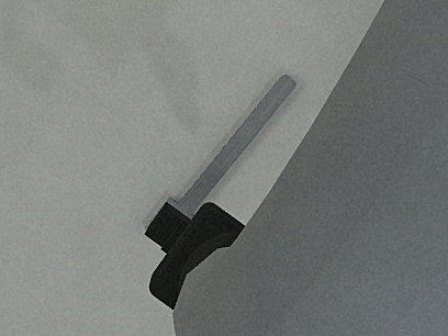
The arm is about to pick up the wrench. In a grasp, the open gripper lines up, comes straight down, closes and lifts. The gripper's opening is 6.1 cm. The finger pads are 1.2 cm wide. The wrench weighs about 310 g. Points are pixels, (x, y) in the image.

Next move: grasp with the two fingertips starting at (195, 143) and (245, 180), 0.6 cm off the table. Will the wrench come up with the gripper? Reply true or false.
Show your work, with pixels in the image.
Way in: clear.
The fingers overlap it by 0.4 cm from their tips.
Width at the pads: 1.7 cm
Once gripped, the pads press on it head-on.
Weight: about 310 g
Center of mass: (218, 166), 0.5 cm horizontally from the middle of where it's gripped
The pads can hold that.
Answer: true
